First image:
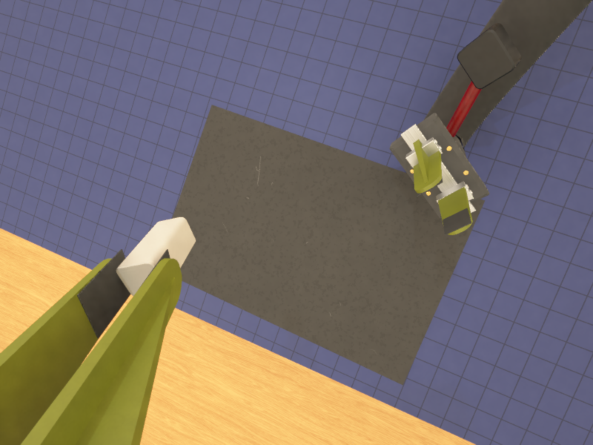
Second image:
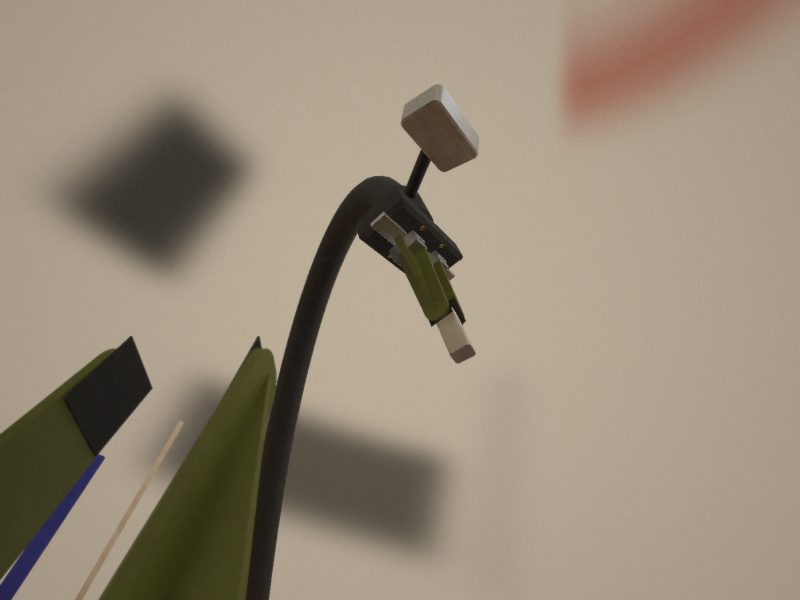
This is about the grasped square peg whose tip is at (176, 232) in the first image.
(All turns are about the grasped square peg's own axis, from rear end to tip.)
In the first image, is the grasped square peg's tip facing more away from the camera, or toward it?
Away

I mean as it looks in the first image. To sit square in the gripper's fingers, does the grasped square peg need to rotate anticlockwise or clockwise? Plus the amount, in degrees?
Clockwise, 12.9 degrees

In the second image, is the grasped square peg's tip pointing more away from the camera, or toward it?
Toward

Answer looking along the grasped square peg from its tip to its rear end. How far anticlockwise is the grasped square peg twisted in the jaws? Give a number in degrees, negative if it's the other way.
-12.9
